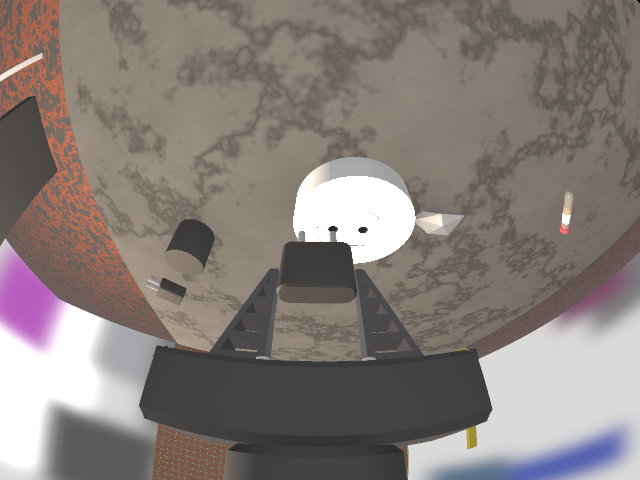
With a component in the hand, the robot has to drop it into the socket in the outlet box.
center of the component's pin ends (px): [317, 232]
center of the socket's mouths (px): [348, 229]
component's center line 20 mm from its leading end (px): [317, 255]
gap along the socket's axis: 4.2 mm
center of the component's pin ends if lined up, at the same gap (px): [348, 234]
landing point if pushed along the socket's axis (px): [317, 228]
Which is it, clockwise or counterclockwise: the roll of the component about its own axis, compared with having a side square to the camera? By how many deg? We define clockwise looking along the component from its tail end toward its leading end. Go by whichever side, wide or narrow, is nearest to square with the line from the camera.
0 degrees
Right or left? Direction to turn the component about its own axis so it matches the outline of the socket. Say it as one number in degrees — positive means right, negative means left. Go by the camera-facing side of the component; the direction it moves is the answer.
-2
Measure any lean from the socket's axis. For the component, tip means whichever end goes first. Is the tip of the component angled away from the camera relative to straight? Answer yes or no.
yes
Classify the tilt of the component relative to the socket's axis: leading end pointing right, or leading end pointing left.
left
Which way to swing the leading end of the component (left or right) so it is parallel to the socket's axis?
right
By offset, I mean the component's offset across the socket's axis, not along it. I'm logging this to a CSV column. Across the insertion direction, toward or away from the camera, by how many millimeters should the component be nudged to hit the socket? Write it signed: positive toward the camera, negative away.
-1.5
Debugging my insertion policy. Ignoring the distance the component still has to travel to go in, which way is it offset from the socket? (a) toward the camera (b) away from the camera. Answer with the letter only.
a
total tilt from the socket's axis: 9 degrees
